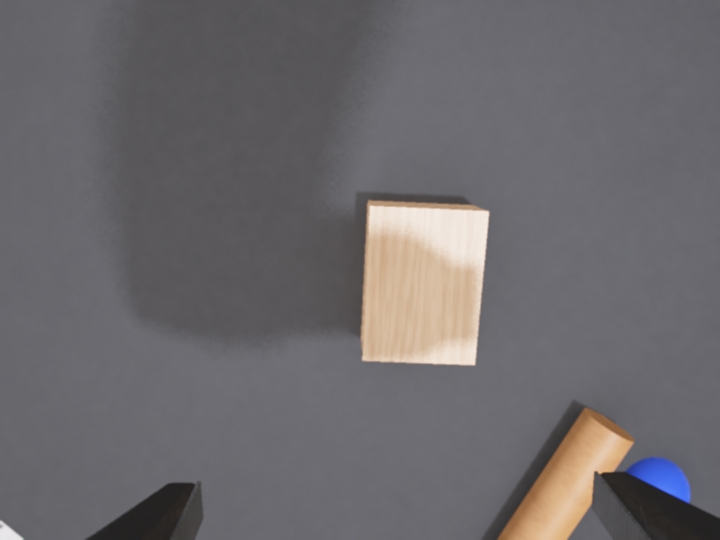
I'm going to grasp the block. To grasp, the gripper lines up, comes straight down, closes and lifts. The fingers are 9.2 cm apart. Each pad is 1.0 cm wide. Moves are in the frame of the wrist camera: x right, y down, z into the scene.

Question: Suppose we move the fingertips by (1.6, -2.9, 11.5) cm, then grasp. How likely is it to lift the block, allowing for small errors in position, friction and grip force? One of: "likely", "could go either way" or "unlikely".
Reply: likely

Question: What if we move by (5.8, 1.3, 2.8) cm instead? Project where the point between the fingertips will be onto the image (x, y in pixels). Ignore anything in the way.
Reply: (596, 500)

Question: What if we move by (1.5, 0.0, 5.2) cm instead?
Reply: (434, 430)

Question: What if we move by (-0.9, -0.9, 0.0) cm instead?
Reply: (359, 455)

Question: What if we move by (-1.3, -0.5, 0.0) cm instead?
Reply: (344, 472)

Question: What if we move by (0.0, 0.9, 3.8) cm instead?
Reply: (389, 474)

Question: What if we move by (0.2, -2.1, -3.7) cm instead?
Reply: (423, 459)

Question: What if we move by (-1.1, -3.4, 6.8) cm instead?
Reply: (355, 321)

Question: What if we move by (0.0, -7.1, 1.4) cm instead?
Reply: (394, 202)
